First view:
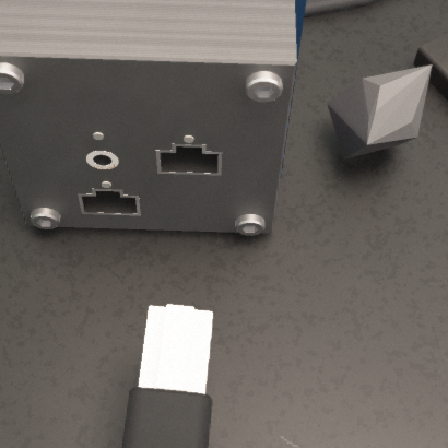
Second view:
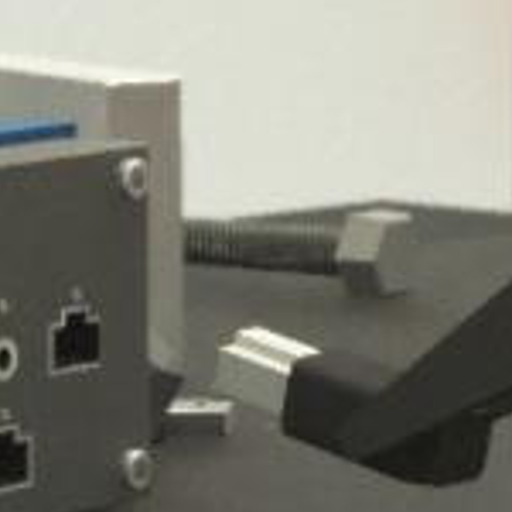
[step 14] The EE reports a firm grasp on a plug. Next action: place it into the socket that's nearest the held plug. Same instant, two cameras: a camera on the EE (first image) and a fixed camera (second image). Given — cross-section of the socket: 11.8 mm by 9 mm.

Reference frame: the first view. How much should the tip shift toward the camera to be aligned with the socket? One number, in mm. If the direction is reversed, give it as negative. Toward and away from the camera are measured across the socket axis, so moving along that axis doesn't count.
0
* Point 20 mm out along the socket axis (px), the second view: x=172, y=355
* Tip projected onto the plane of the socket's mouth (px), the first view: x=189, y=162
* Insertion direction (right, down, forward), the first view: [0.02, -0.83, 0.55]

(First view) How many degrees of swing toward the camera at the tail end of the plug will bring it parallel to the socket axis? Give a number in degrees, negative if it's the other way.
+11

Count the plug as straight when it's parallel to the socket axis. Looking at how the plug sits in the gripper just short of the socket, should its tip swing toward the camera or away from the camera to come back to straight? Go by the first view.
Its tip should swing 11° away from the camera.
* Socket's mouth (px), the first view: x=189, y=162
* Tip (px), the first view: x=181, y=312
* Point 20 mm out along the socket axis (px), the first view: x=184, y=247
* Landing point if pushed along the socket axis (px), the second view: x=76, y=345
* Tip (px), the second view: x=241, y=363
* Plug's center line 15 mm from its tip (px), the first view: x=172, y=395

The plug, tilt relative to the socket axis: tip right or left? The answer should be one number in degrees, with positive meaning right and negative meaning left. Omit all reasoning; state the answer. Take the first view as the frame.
+3

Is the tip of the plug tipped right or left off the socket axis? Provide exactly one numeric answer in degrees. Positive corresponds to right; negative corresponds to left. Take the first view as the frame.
+3

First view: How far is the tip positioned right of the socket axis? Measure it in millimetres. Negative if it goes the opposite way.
0
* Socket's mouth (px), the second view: x=75, y=345
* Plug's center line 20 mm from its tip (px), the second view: x=338, y=400
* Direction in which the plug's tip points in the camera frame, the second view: [-0.61, -0.32, 0.72]
